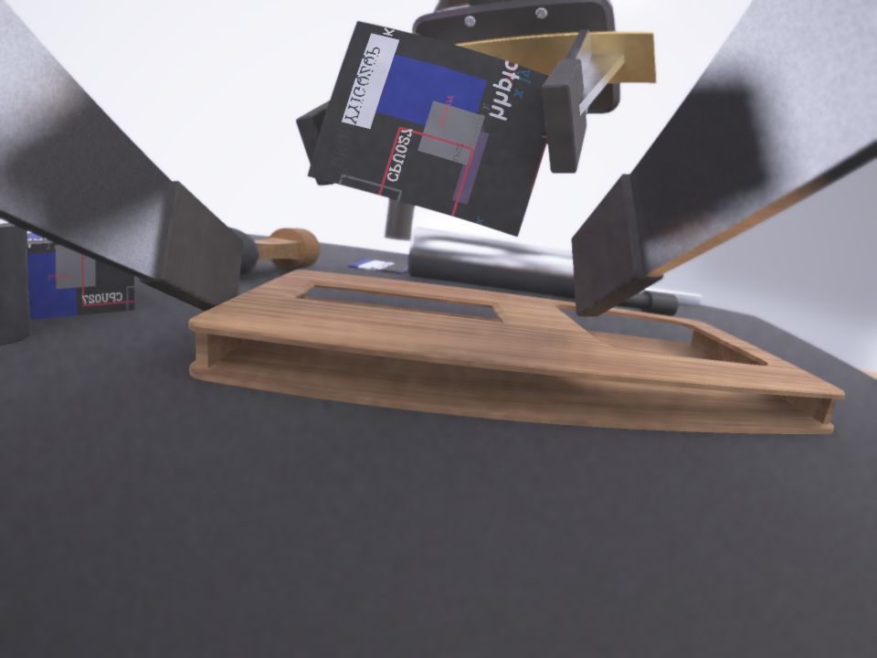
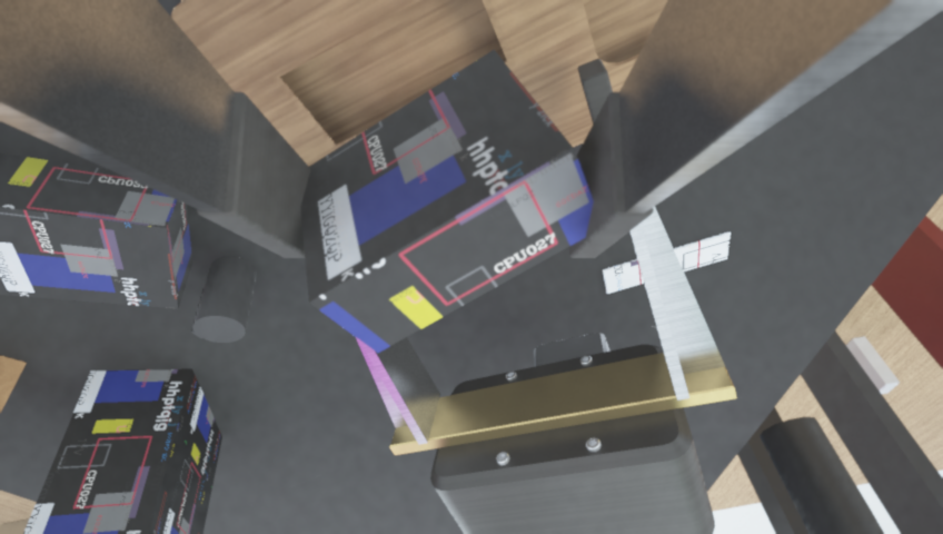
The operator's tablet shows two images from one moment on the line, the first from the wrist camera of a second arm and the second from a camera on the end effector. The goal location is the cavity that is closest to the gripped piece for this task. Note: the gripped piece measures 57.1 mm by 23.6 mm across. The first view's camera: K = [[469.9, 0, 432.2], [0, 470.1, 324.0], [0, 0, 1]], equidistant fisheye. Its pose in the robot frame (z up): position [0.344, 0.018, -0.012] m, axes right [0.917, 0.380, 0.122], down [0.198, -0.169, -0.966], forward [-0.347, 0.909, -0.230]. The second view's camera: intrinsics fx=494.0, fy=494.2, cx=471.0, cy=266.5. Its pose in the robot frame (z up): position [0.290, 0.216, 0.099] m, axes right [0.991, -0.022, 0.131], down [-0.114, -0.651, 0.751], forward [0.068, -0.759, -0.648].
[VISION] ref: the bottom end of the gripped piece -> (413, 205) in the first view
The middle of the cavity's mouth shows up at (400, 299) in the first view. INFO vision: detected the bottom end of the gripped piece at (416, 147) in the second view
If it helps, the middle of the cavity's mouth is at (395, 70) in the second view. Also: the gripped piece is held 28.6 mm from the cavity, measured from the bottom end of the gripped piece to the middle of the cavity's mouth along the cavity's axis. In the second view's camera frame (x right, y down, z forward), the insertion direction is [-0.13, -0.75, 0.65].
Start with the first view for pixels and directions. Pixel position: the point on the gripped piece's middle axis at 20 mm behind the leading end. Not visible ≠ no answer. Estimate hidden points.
(433, 137)
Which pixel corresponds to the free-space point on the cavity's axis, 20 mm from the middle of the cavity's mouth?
(408, 234)
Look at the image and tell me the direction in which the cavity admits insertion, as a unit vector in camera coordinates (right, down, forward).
[-0.12, 0.97, 0.23]
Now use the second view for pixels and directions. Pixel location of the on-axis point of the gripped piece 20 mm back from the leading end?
(434, 192)
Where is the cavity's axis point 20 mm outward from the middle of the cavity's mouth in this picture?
(398, 108)
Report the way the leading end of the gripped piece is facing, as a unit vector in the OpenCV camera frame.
[-0.29, -0.69, 0.67]
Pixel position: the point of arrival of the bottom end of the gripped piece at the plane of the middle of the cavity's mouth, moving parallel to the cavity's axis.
(411, 91)
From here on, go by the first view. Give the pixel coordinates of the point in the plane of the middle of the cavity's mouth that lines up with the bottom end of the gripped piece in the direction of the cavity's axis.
(401, 304)
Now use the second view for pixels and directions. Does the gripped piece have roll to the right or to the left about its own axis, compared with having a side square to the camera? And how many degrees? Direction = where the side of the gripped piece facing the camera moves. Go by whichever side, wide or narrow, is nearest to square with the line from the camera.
11° left
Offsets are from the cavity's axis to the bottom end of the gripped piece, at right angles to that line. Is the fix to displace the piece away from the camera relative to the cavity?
No
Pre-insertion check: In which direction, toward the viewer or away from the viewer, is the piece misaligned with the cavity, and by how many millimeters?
Away from the viewer, 6.6 mm
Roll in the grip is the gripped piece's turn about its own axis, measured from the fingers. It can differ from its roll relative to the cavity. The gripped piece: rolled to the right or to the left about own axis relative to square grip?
Left
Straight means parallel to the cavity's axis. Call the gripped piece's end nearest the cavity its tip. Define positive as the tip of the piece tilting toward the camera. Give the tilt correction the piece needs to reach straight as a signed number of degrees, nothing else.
4
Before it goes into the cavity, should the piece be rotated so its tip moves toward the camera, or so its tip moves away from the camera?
It should be rotated so its tip moves toward the camera.
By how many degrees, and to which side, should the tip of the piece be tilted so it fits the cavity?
9° to the right
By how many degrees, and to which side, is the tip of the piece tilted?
9° to the left
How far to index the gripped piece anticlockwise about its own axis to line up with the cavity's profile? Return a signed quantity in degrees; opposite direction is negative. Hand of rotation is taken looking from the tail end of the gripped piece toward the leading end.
-1
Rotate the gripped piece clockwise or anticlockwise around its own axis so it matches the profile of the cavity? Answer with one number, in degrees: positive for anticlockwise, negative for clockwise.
-1
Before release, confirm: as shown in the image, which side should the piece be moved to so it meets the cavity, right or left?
Left
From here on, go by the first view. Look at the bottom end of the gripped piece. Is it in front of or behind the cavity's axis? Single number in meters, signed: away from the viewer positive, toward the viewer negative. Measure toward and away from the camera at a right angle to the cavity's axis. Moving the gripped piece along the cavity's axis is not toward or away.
-0.0077
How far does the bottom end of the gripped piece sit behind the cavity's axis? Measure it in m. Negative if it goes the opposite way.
-0.0077
